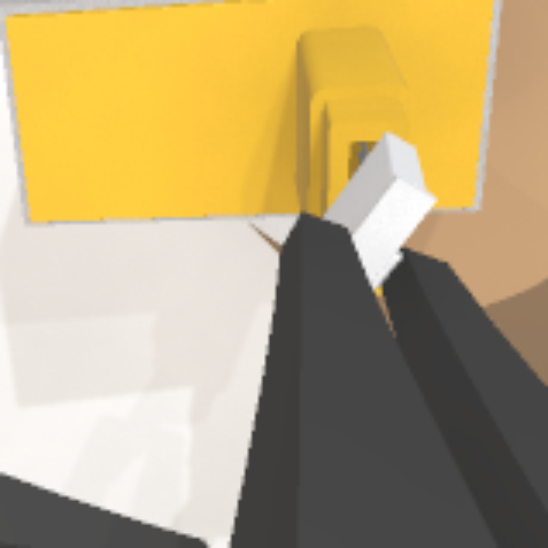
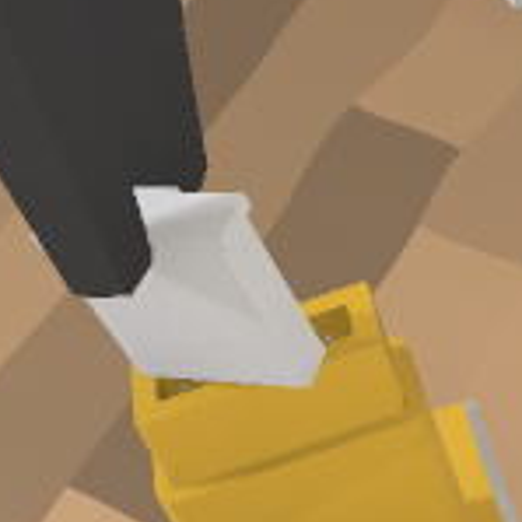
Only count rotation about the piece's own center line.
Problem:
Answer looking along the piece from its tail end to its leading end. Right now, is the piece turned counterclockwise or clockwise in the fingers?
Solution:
Clockwise

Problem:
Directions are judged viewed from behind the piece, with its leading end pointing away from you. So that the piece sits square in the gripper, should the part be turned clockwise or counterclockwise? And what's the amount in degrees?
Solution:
Counterclockwise, 8°

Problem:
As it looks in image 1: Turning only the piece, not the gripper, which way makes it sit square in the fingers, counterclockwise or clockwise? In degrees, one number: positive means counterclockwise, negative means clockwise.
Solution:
8

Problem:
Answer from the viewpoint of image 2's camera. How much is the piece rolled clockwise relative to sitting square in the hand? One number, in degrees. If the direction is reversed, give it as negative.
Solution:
8
